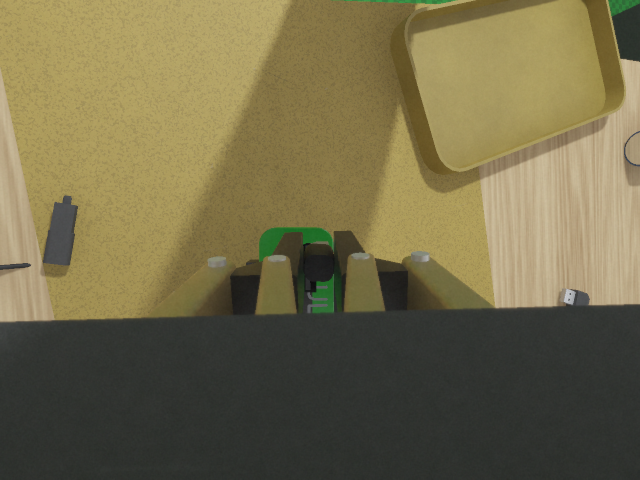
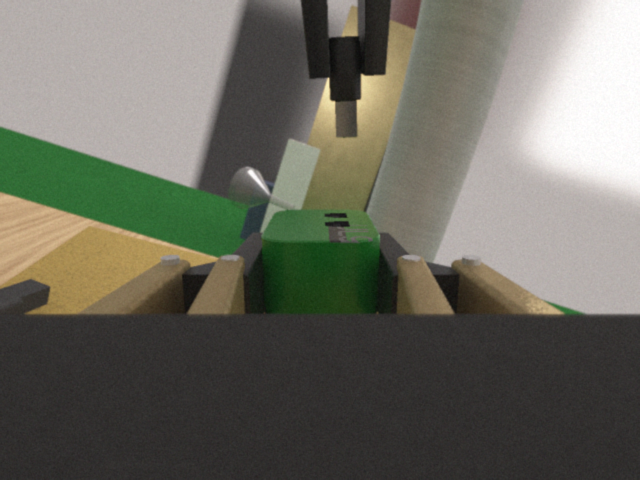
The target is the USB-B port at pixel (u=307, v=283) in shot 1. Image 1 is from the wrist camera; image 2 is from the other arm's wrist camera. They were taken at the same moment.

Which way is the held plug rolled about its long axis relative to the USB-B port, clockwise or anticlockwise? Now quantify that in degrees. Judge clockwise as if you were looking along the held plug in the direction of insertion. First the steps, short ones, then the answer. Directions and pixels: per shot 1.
Across its tip, its midline runs from [309, 250] to [327, 251]
Matched to the USB-B port, that would run from [309, 250] to [327, 250]
So it's rolled about 2° clockwise
Answer: clockwise, 2°

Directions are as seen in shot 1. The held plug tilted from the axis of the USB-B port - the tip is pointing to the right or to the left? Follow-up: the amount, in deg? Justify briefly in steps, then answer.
Tip at [318, 250]
30 mm back along its center line: [318, 267]
If it were straight, that would be at [323, 256]
The difference has a component of 4.3 px to the left
At about 2.97 px/mm, that's 4.3 / 2.97 = 1.4 mm
Its rear end leans asin(1.4 / 30) = 3° that way, so its tip points to the right
Answer: right, 3°

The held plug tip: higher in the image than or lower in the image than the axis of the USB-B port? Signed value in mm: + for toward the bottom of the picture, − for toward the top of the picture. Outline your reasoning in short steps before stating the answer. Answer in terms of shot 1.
Tip at [318, 250], USB-B port at [307, 283]
Gap along the axis ≈ 27.7 mm
Pushed straight in, it lands at [315, 247]
Its miss has a component of 36.2 px toward the top of the picture
Scale that way ≈ 2.11 px/mm
Offset = 36.2 / 2.11 = 17.2 mm
Answer: -17.2

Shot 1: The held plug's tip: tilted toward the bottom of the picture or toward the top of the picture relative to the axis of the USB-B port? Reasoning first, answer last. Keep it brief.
Tip at [318, 250]
30 mm back along its center line: [318, 267]
If it were straight, that would be at [323, 256]
The difference has a component of 10.9 px toward the bottom of the picture
At about 2.96 px/mm, that's 10.9 / 2.96 = 3.7 mm
Its rear end leans asin(3.7 / 30) = 7° that way, so its tip points toward the top of the picture
Answer: up

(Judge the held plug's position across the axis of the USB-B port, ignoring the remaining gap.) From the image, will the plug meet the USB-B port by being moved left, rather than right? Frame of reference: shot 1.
Yes

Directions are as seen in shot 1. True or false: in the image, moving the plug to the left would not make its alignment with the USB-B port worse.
True
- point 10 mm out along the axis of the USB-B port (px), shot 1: [308, 286]
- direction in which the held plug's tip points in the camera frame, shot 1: [-0.01, -0.17, 0.99]
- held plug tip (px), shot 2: [346, 136]
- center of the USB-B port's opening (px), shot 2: [337, 224]
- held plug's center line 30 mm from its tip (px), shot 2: [344, 41]
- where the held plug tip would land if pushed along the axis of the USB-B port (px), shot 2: [345, 214]

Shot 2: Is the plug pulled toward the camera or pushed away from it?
pushed

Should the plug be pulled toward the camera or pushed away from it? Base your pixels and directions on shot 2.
pulled

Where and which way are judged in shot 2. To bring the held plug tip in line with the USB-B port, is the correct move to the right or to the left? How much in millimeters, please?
left, 2.8 mm

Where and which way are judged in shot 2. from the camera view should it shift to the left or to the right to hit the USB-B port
to the left
